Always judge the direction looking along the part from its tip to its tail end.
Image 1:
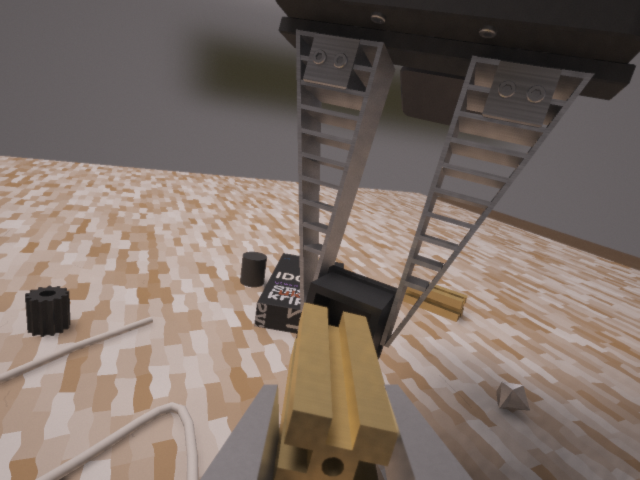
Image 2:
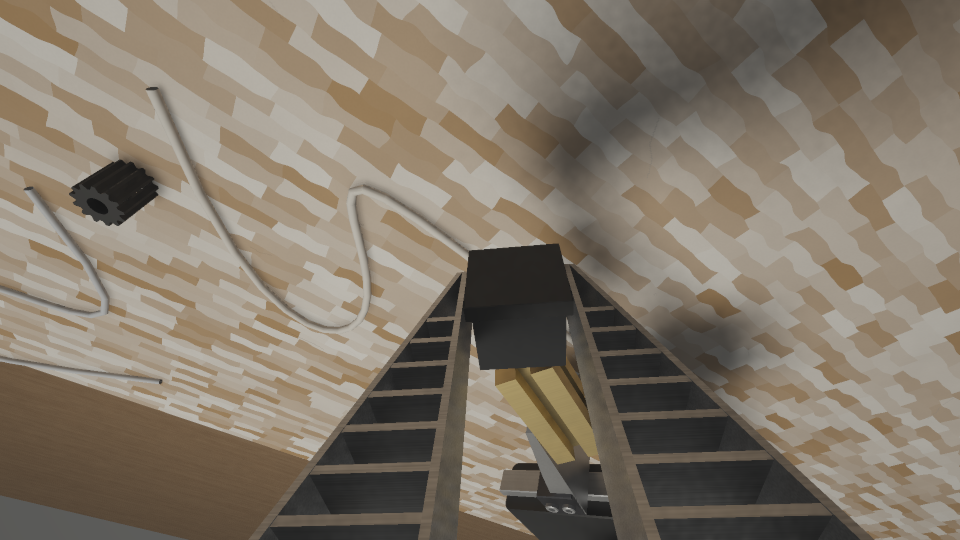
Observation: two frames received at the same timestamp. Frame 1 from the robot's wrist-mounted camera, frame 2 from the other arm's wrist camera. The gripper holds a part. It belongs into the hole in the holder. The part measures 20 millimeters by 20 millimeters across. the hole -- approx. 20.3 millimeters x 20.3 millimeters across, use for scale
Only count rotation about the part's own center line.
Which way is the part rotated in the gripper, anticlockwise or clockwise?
Anticlockwise
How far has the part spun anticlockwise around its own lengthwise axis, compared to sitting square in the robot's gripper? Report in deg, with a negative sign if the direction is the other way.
14
